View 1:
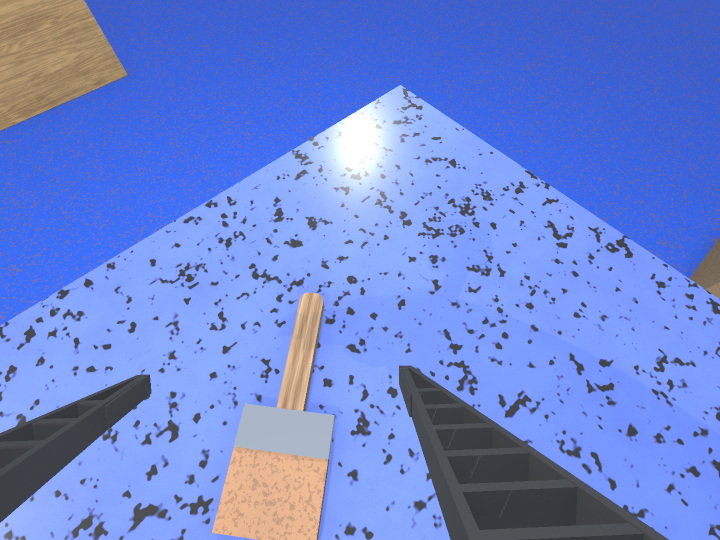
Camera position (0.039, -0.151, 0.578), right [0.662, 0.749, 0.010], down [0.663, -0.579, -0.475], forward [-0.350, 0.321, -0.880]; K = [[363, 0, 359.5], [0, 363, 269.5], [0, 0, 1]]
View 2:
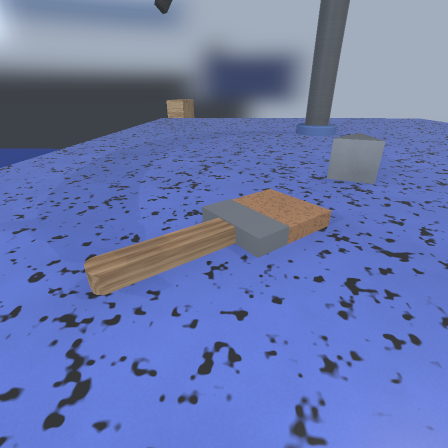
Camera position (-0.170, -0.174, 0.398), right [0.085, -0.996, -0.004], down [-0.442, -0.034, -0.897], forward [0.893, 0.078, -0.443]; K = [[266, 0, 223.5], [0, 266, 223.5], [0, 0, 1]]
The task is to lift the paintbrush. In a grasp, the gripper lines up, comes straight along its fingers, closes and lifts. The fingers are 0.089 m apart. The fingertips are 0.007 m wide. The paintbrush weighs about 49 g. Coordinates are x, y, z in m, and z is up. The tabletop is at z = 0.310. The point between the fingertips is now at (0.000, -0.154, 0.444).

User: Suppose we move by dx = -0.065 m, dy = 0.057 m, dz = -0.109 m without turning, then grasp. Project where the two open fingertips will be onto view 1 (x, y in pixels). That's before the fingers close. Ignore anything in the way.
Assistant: (256, 292) and (377, 289)

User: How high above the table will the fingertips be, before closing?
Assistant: 0.025 m

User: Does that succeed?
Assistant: No.

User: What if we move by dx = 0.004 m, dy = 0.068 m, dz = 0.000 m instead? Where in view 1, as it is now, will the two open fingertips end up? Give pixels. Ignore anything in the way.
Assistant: (309, 279) and (521, 273)

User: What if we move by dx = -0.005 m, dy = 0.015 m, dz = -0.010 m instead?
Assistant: (192, 354) and (414, 347)

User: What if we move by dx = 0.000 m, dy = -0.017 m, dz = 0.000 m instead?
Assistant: (104, 419) and (363, 409)

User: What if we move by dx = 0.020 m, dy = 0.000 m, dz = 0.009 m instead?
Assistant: (164, 425) and (444, 414)

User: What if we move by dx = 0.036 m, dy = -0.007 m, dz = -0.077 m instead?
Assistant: (247, 478) and (423, 471)

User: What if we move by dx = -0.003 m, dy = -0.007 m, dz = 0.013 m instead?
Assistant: (106, 383) and (382, 374)

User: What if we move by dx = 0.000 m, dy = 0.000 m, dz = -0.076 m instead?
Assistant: (220, 411) and (384, 405)

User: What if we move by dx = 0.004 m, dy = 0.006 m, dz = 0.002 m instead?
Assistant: (171, 379) and (420, 371)
